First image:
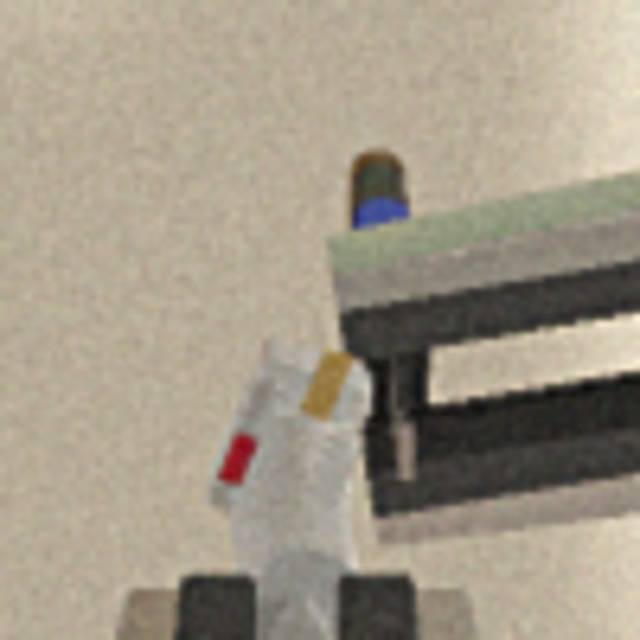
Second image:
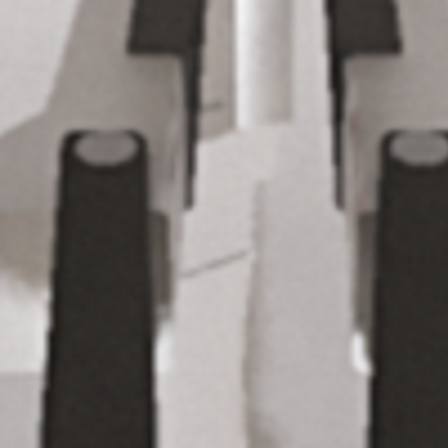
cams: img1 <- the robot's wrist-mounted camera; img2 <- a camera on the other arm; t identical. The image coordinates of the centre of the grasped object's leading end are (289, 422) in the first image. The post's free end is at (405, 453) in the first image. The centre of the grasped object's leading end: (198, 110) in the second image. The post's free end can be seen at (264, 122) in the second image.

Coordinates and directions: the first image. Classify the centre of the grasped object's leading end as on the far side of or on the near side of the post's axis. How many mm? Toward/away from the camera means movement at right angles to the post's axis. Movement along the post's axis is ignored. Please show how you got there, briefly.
The first image: leading end at (289, 422), post at (405, 453)
The second image: leading end at (198, 110), post at (264, 122)
Let g be the gap along the axis, d the offset away from the first image's camera, and s the offset to the right in the first image
s ≈ -11.8 mm
In the first image it looks -4.3 mm out along the axis: 0.38 g + 0.92 d + 0.06 s = -4.3
In the second image it looks -1.3 mm out along the axis: 0.82 g - 0.07 d + 0.57 s = -1.3
Solving: g = 6.1 mm, d = -6.4 mm
So: 6.4 mm to the near side
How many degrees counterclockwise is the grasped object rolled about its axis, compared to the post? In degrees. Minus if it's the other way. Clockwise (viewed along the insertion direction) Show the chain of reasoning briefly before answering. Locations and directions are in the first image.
Across its leading end, its midline runs from (237, 402) to (340, 442)
Matched to the post, that would run from (233, 422) to (344, 422)
So it's rolled about 22° clockwise
So: -22
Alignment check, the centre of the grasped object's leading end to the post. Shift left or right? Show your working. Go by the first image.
Leading end at (289, 422), post at (405, 453)
Gap along the axis ≈ 6.1 mm
Pushed straight on, it lands at (289, 401)
Its miss has a component of 113.6 px left
Scale that way ≈ 9.62 px/mm
Offset = 113.6 / 9.62 = 11.8 mm
So: right
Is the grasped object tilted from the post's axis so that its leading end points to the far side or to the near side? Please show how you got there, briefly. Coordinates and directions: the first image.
If it were straight, the grasped object would be seen about 21° from end-on
It's seen about 20° from end-on
Its back end leans 21 - 20 = 1° to the near side, so its leading end points to the far side
So: far side
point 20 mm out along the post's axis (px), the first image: (414, 531)
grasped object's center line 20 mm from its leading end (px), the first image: (291, 494)
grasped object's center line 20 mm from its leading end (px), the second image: (194, 253)
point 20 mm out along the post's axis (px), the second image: (263, 271)
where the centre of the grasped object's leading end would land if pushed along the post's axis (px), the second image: (197, 66)
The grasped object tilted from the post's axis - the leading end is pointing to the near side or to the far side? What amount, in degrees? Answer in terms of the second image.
1 degree to the far side
